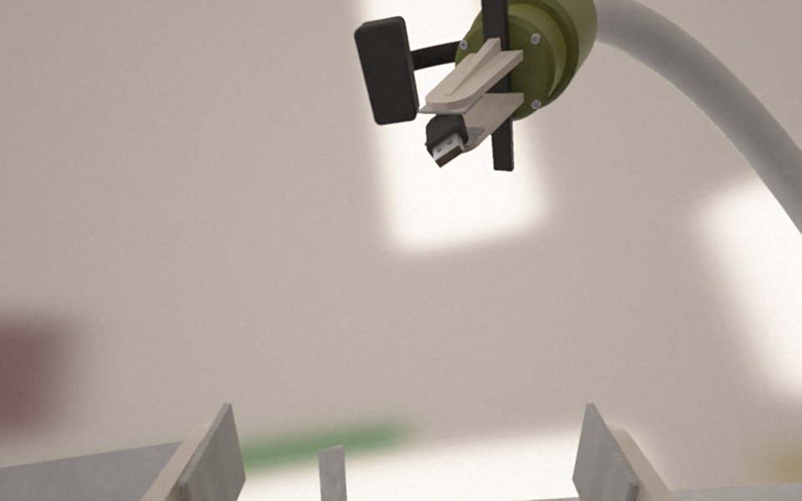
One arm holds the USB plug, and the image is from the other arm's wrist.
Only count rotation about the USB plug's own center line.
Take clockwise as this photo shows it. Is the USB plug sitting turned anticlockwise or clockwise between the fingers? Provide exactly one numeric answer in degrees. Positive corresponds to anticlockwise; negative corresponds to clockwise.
27.2
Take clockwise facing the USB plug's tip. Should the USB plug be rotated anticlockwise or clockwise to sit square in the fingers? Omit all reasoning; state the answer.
clockwise
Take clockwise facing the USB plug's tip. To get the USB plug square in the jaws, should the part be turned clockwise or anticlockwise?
clockwise
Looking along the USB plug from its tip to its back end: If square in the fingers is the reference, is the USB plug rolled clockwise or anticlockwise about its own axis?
anticlockwise
